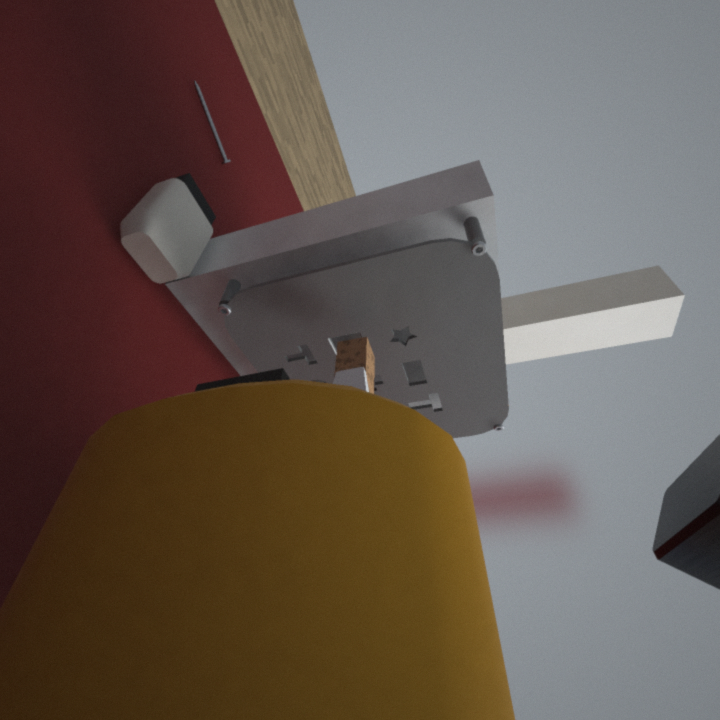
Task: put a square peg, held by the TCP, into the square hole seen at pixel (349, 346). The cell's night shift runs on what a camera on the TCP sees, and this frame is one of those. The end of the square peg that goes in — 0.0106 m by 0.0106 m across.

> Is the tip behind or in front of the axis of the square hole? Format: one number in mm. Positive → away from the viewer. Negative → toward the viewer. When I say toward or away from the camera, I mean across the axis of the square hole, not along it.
-9.8
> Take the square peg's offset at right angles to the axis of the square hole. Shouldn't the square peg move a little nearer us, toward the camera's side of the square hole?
No
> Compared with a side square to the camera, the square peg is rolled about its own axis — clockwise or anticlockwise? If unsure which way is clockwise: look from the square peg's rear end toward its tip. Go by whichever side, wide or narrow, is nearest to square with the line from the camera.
anticlockwise
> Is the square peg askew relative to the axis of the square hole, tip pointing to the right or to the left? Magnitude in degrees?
0 deg
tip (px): (356, 349)
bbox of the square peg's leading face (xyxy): [337, 336, 374, 361]
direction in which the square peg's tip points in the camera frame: [0.03, -0.74, 0.67]
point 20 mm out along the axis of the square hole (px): (346, 386)
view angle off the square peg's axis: 46 deg
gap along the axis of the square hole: 10.6 mm
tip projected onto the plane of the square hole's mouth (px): (357, 329)
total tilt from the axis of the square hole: 0 deg
